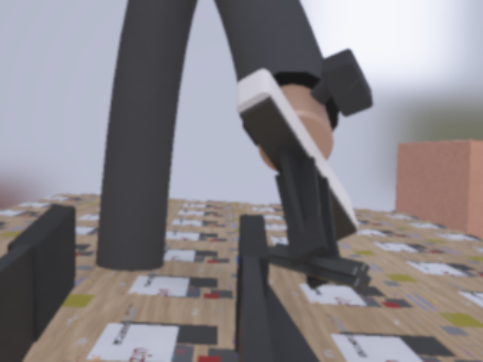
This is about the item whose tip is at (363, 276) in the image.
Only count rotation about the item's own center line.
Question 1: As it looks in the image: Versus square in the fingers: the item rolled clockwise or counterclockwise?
counterclockwise
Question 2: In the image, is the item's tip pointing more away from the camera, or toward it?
toward
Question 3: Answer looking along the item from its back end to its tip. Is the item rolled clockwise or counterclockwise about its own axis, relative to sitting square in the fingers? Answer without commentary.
clockwise
